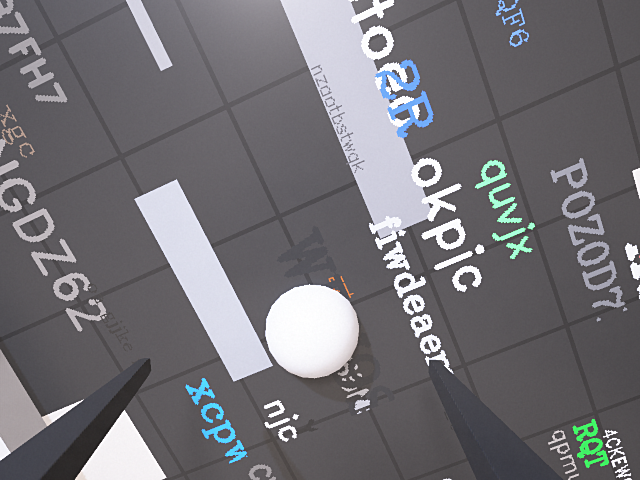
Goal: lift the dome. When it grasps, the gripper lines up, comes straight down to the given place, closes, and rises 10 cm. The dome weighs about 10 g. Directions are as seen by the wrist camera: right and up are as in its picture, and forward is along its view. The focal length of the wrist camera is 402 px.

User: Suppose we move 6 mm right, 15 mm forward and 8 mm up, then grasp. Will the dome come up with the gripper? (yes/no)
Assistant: no

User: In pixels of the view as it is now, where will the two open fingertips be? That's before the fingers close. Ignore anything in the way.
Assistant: (184, 330) and (434, 331)

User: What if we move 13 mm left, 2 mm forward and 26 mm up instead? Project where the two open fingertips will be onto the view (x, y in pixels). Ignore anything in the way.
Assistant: (116, 286) and (389, 287)
